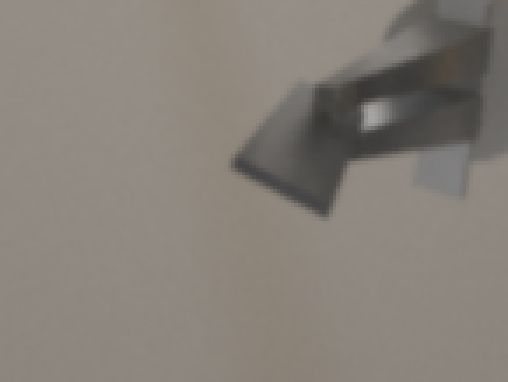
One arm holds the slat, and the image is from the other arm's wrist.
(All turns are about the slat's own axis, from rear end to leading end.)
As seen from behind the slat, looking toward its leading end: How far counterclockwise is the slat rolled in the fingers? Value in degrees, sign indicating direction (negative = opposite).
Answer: 15.6

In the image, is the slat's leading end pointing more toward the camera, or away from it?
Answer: Toward
